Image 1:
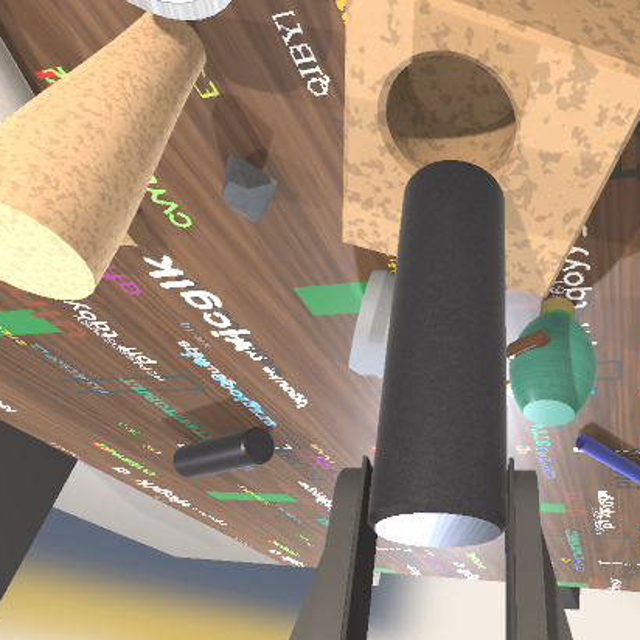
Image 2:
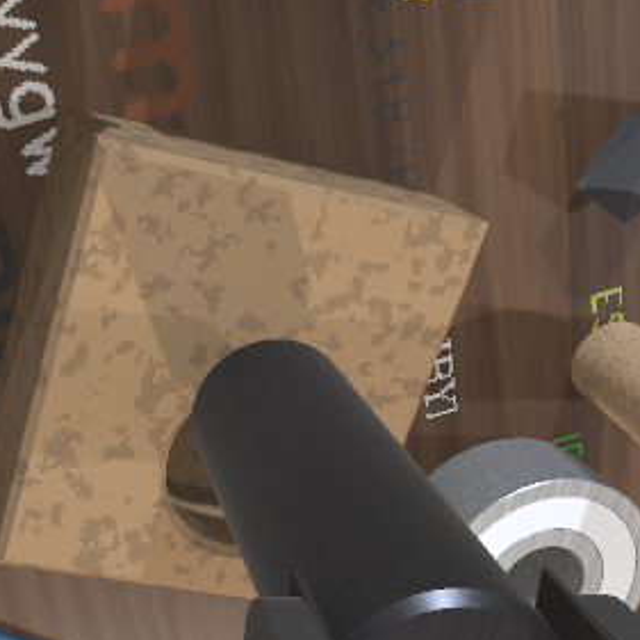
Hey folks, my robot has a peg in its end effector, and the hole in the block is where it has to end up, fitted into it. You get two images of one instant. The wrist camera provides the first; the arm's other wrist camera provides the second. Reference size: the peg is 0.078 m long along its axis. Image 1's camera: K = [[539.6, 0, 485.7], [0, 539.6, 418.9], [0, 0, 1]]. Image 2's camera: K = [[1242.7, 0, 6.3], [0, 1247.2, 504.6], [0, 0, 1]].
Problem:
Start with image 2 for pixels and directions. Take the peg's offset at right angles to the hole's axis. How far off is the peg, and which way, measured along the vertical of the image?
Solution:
12.5 mm toward the top
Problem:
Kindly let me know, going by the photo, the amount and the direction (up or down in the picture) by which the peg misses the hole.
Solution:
Up, 12.5 mm
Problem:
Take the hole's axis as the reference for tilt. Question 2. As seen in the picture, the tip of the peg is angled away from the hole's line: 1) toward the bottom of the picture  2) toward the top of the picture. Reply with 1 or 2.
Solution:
1
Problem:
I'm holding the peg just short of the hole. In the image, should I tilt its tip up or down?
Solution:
Up
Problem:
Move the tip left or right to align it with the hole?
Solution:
Right
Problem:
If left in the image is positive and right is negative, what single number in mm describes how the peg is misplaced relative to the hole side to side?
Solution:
+1.8 mm
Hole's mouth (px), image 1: [449, 129]
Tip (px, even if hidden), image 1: [454, 200]
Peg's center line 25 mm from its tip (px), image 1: [450, 284]
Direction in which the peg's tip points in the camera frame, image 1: [0.01, -0.89, 0.46]
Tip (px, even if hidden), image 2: [268, 413]
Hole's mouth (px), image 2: [257, 468]
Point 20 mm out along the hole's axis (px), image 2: [301, 526]
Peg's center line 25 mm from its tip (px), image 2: [308, 479]
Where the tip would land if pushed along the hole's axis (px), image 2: [253, 395]
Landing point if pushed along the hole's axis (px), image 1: [459, 180]
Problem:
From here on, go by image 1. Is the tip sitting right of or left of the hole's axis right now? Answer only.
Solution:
Right
